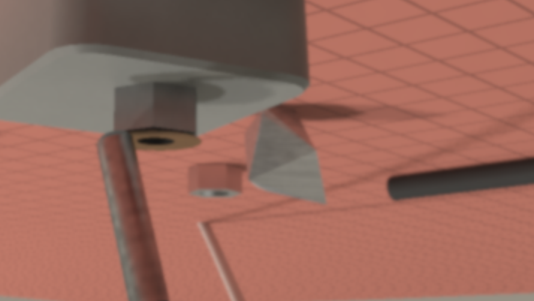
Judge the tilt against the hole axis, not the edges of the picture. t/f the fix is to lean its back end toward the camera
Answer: false

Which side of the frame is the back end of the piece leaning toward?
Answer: Right

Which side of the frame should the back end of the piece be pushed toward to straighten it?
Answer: Left

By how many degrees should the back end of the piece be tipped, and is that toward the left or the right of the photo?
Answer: 14°, toward the left.

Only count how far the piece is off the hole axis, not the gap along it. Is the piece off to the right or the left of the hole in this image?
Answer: The left

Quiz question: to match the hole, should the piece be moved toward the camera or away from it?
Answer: Away from it
